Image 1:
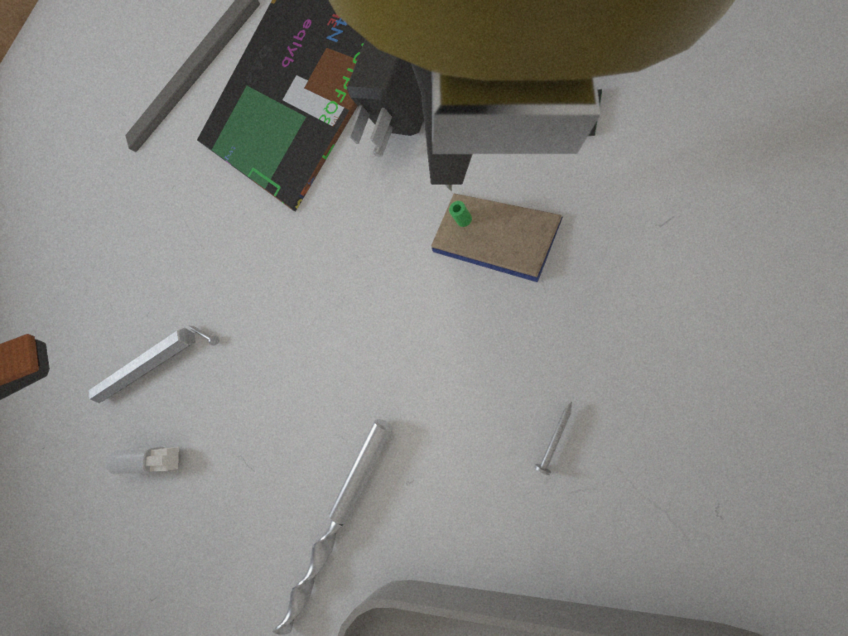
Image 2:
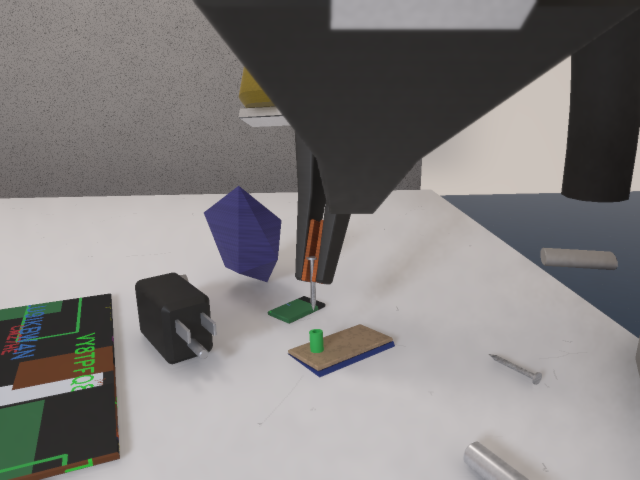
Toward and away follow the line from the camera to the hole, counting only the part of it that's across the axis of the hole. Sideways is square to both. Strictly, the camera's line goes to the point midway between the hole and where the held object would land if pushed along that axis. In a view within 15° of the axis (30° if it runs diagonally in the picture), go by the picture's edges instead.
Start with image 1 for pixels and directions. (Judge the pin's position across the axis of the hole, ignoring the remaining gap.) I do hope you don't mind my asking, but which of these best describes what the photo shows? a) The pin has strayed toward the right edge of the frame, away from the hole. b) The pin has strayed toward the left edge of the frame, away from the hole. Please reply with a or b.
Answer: a
